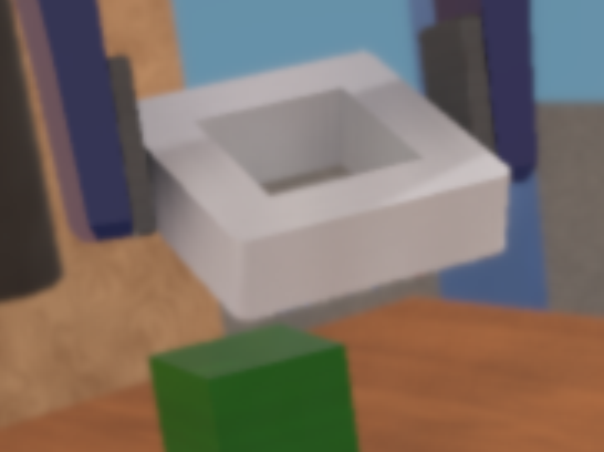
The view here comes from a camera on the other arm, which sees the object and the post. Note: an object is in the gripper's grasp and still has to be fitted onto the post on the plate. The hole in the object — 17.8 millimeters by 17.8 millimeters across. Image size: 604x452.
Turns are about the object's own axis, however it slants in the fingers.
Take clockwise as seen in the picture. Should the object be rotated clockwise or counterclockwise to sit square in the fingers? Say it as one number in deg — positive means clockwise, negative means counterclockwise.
11
